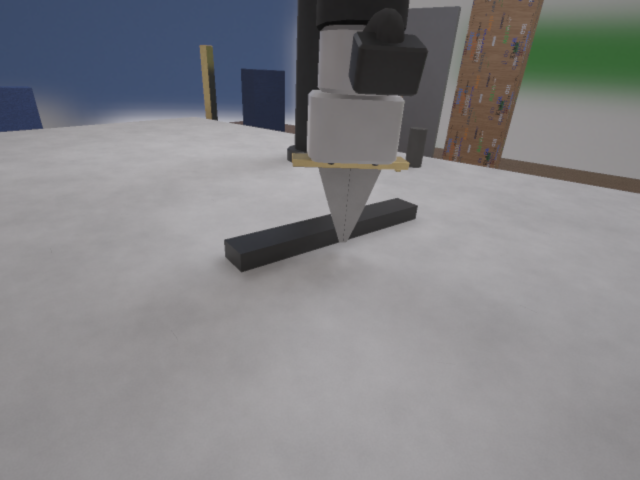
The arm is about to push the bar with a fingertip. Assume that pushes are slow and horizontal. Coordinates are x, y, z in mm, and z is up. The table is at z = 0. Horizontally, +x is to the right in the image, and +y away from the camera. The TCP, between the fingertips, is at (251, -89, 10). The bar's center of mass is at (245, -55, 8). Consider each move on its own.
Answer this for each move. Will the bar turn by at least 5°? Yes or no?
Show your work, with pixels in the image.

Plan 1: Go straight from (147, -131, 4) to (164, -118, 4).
Center of mass: (334, 227)
Path: (213, 265) to (238, 258)
The line of the push goes through the center of mass.
That leaves almost no lever to turn it.
Answer: No

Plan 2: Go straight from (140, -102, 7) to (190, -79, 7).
Center of mass: (334, 227)
Path: (213, 246) to (275, 237)
Looking along the push, its line passes 1 mm left of the center of mass.
That leaves almost no lever to turn it.
Answer: No
